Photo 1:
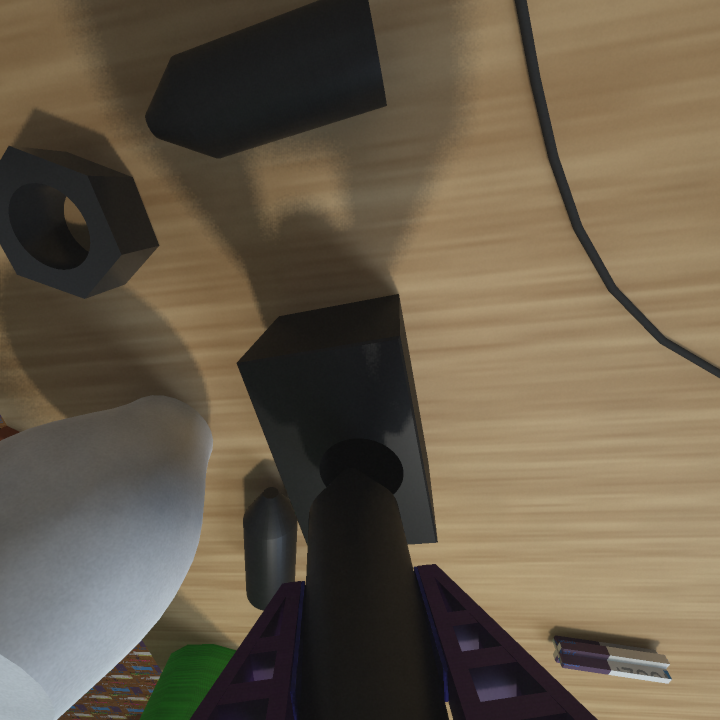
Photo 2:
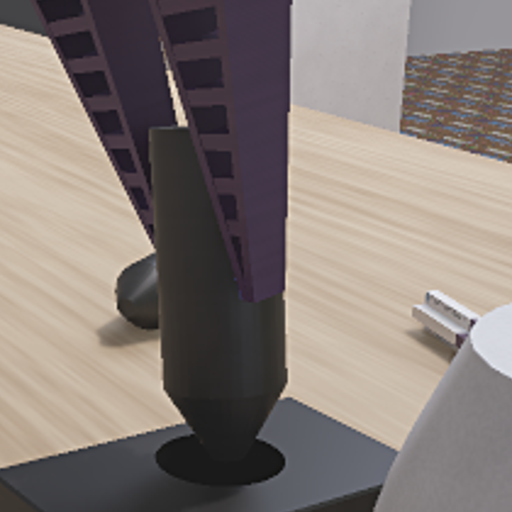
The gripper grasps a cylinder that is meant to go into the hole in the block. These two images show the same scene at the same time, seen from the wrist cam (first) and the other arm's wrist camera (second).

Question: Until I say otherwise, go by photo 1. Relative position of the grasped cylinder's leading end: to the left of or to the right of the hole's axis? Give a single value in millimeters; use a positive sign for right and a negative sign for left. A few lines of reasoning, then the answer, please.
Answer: Tip at (350, 476), hole at (361, 472)
Gap along the axis ≈ 1.6 mm
Pushed straight in, it lands at (351, 472)
Its miss has a component of 9.9 px left
Scale that way ≈ 3.22 px/mm
Offset = 9.9 / 3.22 = 3.1 mm
Final answer: -3.1
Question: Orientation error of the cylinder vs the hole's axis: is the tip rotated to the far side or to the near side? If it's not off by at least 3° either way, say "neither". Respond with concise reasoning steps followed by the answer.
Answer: If it were straight, the cylinder would be seen about 43° from end-on
It's seen about 42° from end-on
Its back end leans 43 - 42 = 1° to the near side, so its tip points to the far side
Final answer: neither
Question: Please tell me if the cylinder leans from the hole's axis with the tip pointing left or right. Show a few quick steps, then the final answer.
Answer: Tip at (350, 476)
50 mm back along its center line: (368, 667)
If it were straight, that would be at (320, 668)
The difference has a component of 47.8 px right
At about 5.43 px/mm, that's 47.8 / 5.43 = 8.8 mm
Its back end leans asin(8.8 / 50) = 10° that way, so its tip points left
Final answer: Left
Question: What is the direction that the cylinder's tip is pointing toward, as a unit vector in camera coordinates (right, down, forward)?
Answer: [-0.09, -0.42, 0.90]
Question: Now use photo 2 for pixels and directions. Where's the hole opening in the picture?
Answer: (220, 458)
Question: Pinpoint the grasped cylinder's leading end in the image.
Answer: (228, 456)
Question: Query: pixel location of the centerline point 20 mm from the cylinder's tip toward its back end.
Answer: (223, 358)
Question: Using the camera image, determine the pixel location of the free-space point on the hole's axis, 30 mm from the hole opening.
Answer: (225, 317)
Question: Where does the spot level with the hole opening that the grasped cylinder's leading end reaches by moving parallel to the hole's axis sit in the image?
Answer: (228, 464)
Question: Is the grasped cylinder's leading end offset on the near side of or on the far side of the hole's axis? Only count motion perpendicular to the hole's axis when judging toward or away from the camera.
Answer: Near side
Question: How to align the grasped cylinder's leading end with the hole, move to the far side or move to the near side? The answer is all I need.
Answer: Far side
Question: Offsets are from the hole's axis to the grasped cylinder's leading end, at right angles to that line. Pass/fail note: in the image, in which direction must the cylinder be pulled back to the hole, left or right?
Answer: Left
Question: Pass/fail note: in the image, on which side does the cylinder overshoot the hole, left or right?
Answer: Right
